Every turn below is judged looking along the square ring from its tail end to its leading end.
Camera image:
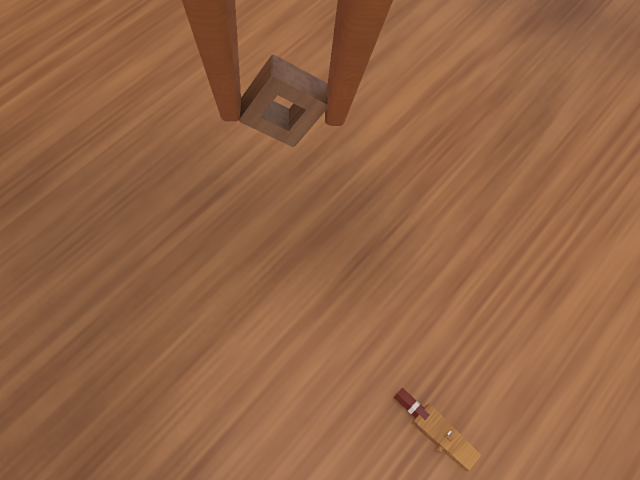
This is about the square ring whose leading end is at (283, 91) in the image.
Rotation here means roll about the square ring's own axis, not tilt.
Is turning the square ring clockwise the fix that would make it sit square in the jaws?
no
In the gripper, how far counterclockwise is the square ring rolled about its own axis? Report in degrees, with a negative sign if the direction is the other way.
-30
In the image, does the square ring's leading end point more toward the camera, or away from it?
away
